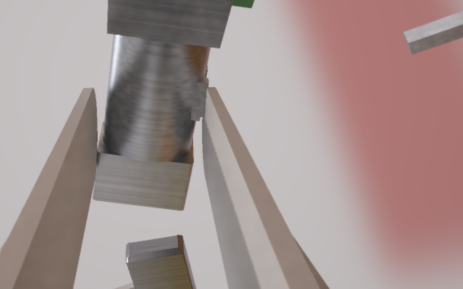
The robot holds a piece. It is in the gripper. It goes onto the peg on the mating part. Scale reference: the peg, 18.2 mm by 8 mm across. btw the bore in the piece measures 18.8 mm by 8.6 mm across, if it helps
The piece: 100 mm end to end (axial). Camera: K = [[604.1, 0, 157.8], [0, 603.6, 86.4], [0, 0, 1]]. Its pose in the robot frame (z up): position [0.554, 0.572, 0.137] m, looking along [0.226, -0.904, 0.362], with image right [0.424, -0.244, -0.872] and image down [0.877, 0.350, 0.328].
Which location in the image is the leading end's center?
(139, 188)

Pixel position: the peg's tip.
(153, 245)

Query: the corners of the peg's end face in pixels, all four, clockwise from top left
(128, 242), (178, 234), (179, 248), (127, 256)

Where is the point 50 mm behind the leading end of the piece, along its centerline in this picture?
(164, 26)

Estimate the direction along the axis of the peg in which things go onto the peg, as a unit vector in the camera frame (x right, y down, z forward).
[0.20, 0.83, 0.52]

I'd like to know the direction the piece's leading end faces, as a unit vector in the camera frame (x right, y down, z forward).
[-0.13, 0.85, 0.51]

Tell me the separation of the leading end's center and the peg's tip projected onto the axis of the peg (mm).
27.0 mm

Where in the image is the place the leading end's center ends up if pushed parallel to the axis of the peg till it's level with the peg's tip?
(159, 254)

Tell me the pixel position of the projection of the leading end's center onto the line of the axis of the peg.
(133, 179)

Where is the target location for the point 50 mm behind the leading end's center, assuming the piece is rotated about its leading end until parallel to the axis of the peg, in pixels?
(93, 30)

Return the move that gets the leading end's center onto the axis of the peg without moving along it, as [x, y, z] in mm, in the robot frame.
[-1.6, -3.7, 2.3]

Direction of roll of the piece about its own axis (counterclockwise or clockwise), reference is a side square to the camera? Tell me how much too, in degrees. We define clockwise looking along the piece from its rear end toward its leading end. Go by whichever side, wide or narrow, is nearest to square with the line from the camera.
Counterclockwise, 2°

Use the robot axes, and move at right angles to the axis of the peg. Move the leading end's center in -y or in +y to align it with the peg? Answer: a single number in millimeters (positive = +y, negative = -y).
-3.7

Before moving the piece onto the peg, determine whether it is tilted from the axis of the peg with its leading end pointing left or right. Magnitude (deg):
Left, 19°

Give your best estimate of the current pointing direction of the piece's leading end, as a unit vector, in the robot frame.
[0.81, -0.13, 0.58]

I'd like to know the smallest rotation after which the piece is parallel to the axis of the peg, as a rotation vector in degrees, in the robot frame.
[6, 18, -4]

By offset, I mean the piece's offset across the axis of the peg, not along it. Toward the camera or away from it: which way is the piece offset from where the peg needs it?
Toward

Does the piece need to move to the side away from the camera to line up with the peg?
Yes

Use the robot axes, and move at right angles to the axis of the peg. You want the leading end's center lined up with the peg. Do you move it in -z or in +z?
+z

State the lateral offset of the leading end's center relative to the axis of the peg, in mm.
4.6 mm
